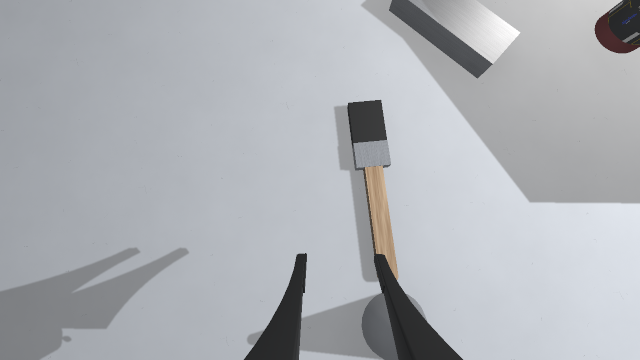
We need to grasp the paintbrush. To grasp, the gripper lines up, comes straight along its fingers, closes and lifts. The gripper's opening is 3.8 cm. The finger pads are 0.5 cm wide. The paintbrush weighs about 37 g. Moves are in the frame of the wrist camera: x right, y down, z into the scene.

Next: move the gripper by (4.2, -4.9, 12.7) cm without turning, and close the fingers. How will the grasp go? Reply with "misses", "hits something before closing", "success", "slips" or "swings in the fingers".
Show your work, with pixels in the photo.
Open fingertips: (353, 174) and (390, 174)
Their height above the table: 0.7 cm
Way in: clear.
The fingers overlap it by 0.8 cm from their tips.
Width at the pads: 1.8 cm
Once gripped, the pads press on it about 5° from head-on.
Weight: about 37 g
Center of mass: (373, 174)
The pads can hold that.
Answer: success

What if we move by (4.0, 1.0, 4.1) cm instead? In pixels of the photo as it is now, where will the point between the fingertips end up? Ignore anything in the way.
(391, 255)

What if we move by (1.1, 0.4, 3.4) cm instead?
(352, 248)

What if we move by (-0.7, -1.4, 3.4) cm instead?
(326, 223)

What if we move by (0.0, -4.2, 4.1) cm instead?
(336, 181)
